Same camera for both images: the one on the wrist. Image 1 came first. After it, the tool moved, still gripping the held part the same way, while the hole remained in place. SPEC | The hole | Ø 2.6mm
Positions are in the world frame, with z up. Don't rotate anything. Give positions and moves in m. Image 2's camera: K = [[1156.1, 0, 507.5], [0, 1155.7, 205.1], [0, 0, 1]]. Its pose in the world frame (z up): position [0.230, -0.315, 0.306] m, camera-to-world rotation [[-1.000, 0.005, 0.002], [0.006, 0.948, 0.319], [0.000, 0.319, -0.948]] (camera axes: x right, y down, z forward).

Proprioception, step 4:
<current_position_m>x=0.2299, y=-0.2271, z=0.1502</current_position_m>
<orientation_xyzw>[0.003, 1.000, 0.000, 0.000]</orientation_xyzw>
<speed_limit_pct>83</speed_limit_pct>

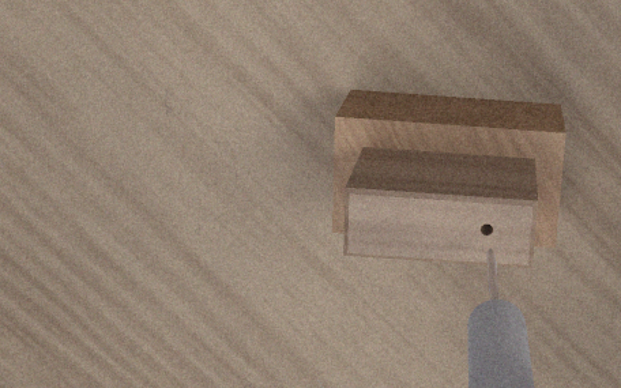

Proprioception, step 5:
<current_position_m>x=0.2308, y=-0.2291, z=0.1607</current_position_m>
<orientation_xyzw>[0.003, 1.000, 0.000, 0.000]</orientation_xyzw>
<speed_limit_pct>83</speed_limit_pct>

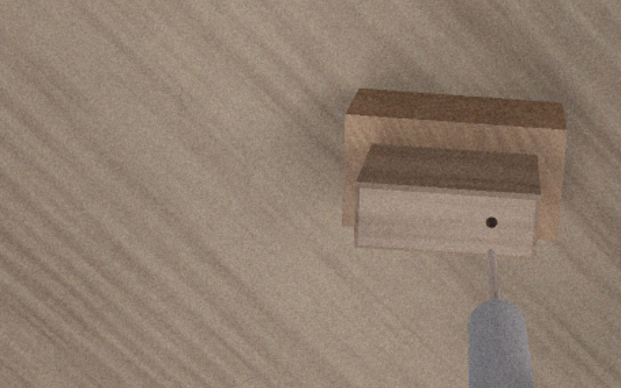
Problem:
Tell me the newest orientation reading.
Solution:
[0.003, 1.000, 0.000, 0.000]
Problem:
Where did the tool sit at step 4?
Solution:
x=0.2299, y=-0.2271, z=0.1502
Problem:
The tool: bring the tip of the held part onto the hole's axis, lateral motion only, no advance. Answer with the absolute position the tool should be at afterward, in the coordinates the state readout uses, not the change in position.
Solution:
x=0.2309, y=-0.2288, z=0.1607
